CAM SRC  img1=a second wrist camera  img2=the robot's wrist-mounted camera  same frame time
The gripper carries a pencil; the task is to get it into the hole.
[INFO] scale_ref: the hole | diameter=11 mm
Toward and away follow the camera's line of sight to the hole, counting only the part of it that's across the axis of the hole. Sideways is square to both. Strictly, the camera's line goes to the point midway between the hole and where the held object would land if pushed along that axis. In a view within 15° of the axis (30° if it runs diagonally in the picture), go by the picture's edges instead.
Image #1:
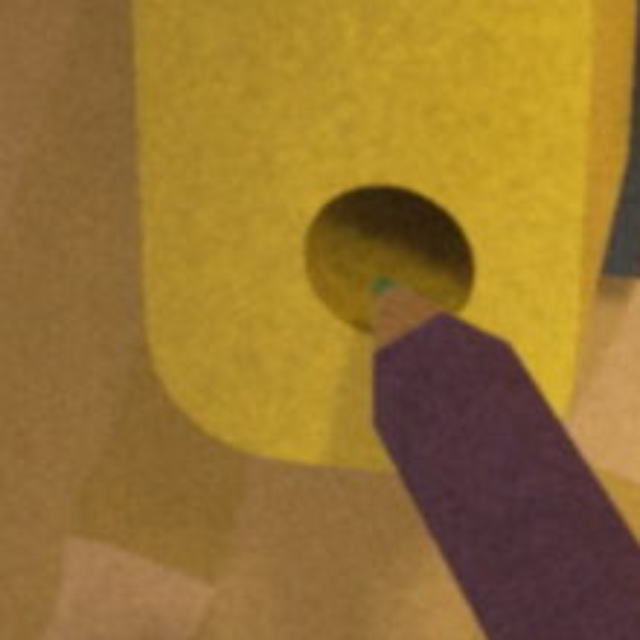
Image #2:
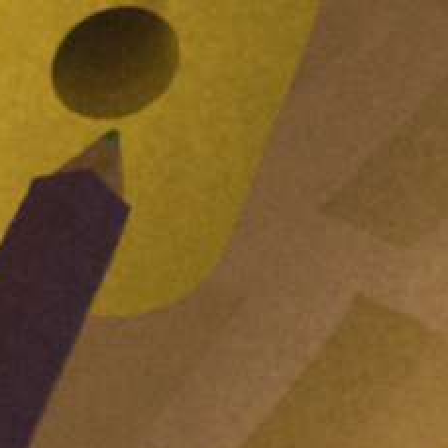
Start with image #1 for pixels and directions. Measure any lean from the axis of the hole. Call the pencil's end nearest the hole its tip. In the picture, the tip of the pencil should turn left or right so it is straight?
right
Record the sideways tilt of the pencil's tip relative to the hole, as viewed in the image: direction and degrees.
Left, 21°
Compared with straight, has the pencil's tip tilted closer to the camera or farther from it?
Farther from the camera.
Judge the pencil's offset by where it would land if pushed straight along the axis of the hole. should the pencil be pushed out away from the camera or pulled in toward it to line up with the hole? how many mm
pushed out away from the camera, 2.7 mm
